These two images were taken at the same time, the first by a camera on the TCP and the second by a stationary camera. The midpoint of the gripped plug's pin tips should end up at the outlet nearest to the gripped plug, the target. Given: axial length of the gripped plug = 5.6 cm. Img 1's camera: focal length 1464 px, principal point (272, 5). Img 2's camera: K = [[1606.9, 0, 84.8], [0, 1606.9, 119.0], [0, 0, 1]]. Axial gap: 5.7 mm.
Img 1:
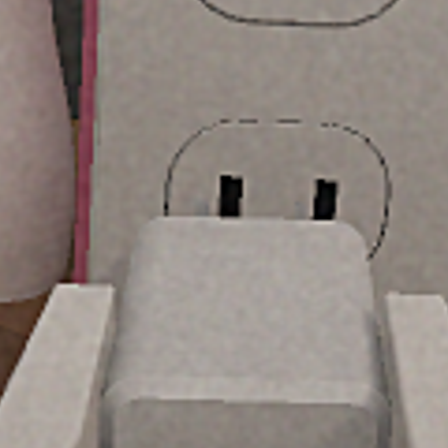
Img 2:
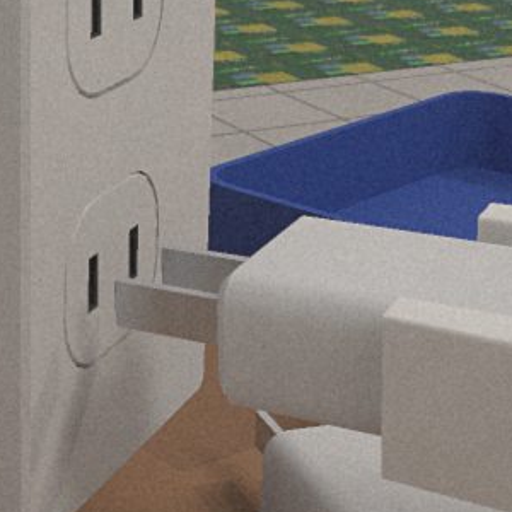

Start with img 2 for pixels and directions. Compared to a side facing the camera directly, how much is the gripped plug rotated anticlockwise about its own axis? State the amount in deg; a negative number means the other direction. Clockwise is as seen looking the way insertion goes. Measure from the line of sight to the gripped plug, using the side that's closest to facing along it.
26
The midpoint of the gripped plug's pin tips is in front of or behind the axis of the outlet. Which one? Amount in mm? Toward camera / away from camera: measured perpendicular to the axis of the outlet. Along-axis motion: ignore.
In front, 4 mm
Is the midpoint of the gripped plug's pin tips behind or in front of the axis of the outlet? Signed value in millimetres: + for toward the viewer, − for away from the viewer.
4
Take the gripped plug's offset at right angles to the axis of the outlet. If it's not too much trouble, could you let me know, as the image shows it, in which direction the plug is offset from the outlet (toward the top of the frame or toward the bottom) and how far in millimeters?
Toward the bottom of the frame, 1 mm
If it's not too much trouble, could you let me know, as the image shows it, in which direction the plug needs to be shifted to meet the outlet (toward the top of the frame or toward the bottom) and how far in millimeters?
Toward the top of the frame, 1 mm
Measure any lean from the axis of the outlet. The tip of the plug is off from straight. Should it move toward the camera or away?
toward
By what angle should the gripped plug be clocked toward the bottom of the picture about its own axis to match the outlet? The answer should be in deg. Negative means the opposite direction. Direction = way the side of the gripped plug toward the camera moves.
-2
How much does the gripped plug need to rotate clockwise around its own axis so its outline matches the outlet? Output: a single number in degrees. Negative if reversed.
2
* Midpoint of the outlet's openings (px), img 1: (277, 205)
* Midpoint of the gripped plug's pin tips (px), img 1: (251, 222)
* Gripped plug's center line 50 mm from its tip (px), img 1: (244, 433)
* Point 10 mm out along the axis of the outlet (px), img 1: (283, 239)
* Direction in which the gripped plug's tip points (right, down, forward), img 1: [0.00, -0.27, 0.96]
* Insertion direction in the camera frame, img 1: [-0.07, -0.31, 0.95]
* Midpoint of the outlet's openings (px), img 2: (113, 267)
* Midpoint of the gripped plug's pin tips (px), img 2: (140, 283)
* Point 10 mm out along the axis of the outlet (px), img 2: (181, 280)
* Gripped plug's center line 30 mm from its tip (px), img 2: (354, 322)
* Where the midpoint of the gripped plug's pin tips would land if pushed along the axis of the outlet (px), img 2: (101, 276)
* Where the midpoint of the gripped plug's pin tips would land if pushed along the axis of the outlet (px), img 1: (249, 203)
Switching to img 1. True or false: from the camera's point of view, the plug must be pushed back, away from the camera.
True
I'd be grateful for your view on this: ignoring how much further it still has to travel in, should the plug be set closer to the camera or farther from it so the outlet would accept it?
farther
